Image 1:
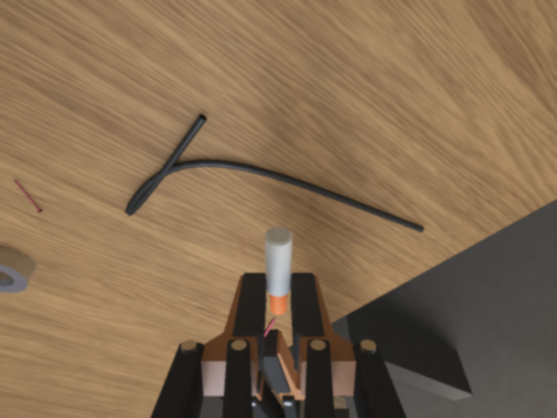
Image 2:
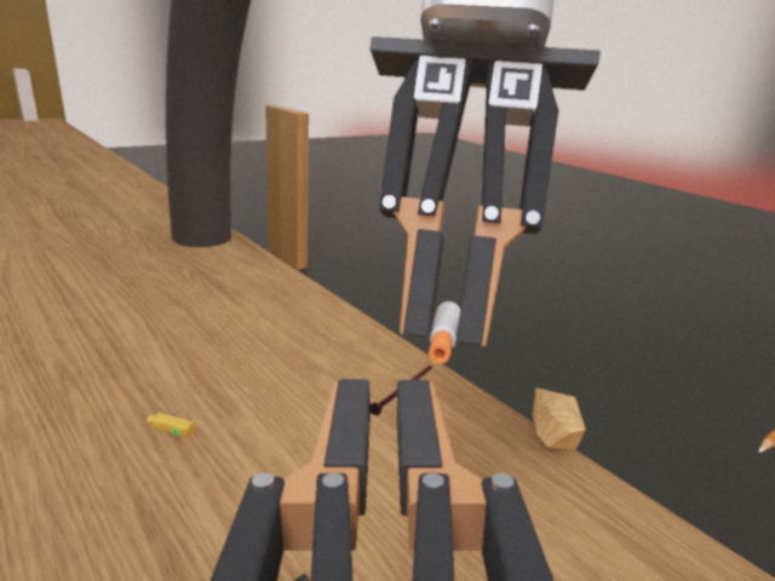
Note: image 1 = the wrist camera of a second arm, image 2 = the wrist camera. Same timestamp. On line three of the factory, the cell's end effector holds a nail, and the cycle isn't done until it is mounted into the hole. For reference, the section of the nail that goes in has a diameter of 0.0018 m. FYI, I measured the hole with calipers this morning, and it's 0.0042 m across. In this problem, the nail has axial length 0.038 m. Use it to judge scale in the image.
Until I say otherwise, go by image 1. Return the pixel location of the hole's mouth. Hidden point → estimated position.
(278, 307)
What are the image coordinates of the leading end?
(275, 317)
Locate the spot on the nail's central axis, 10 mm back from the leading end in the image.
(268, 328)
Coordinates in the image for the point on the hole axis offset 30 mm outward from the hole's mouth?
(278, 344)
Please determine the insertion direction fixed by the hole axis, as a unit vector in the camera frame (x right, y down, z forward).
[0.00, -0.77, -0.63]
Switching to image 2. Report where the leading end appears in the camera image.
(432, 365)
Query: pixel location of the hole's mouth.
(439, 354)
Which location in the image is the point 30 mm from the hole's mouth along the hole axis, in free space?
(430, 393)
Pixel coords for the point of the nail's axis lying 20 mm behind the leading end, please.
(404, 386)
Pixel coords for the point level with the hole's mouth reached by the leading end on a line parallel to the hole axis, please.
(435, 355)
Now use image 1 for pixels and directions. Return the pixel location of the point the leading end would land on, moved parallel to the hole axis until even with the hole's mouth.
(275, 306)
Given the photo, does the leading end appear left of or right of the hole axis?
left
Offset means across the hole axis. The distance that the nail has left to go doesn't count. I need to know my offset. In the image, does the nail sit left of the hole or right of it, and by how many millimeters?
Left of it, 1 mm
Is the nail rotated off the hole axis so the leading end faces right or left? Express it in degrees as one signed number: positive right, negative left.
20
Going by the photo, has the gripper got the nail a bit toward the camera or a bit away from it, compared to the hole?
A bit away from the camera, 1 mm.
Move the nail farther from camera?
No
